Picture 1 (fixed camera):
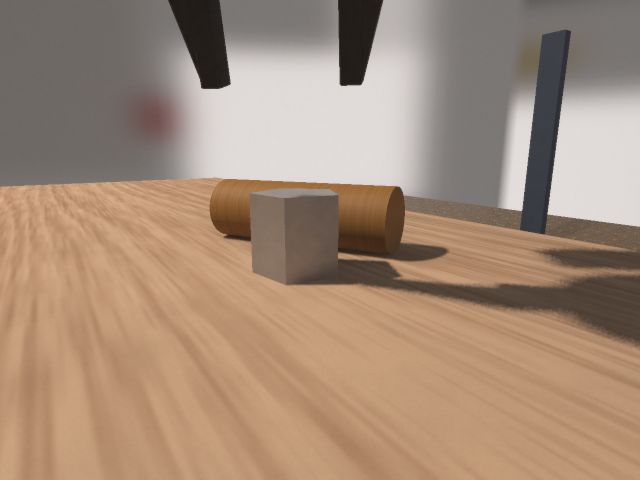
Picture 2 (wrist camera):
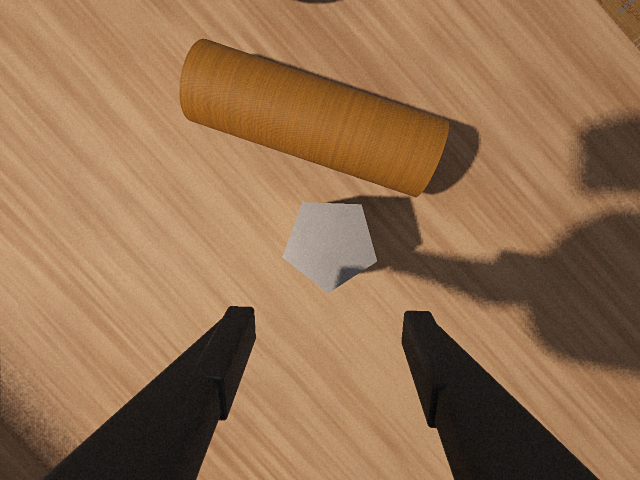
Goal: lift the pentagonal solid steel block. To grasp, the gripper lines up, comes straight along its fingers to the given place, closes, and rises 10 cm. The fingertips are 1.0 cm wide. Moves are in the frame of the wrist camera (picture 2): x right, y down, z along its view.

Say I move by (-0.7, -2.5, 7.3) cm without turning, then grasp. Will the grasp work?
No
